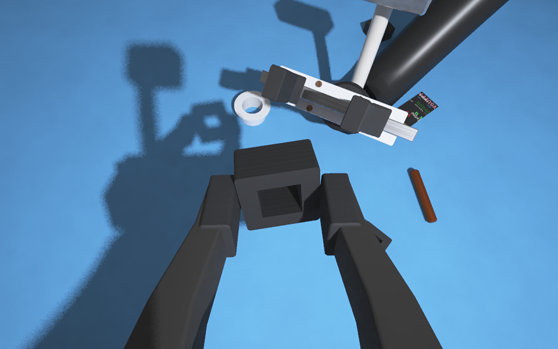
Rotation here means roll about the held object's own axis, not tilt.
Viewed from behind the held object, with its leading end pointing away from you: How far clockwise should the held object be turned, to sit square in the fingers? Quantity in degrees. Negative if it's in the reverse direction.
4.6
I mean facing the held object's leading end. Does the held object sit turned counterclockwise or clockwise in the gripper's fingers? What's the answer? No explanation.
Clockwise
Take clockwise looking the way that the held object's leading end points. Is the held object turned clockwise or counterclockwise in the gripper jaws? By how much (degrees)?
4.6° counterclockwise
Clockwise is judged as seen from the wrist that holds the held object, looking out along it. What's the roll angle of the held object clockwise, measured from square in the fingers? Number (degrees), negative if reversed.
-4.6
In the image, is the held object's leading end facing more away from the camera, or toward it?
Away
